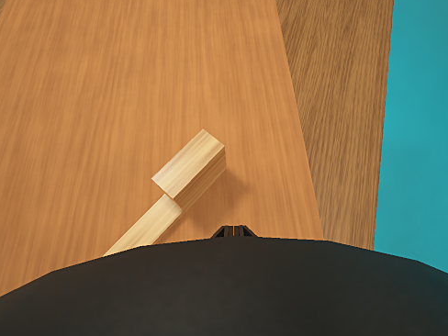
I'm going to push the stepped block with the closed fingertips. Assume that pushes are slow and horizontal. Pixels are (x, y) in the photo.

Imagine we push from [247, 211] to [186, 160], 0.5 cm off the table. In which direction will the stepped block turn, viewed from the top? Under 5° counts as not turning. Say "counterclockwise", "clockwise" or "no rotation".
counterclockwise
